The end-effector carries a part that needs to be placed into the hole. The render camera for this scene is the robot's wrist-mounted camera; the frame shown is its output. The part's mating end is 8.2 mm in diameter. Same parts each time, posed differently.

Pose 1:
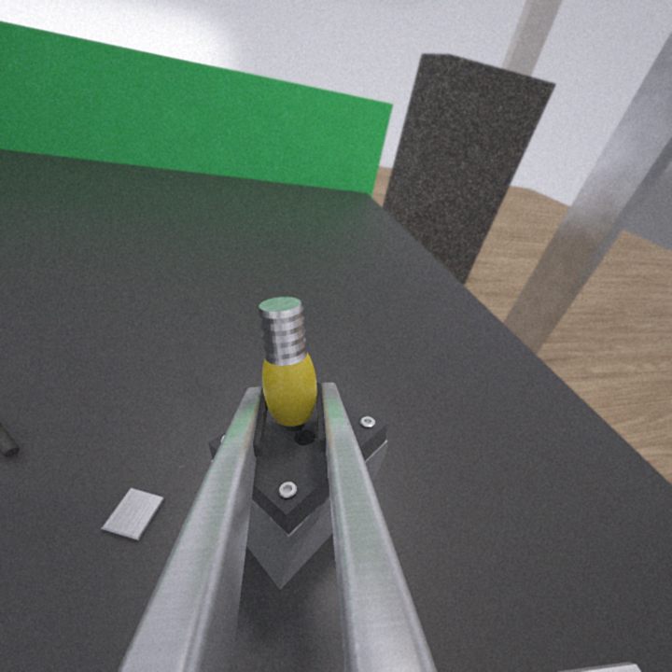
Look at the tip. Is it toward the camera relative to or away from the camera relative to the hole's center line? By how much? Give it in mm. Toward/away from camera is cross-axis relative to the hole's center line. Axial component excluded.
Away, 4.6 mm
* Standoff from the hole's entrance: 2.4 mm

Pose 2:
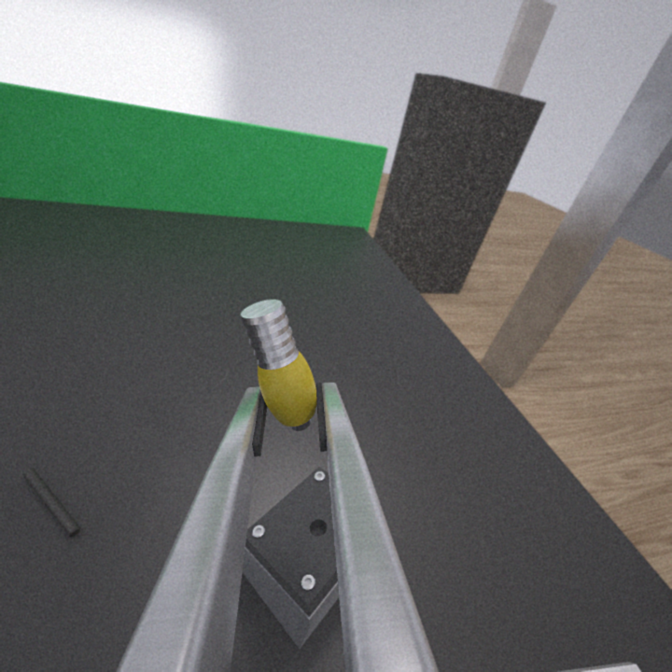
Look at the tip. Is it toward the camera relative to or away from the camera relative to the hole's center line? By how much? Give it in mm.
Toward, 0.2 mm
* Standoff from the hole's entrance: 65.5 mm
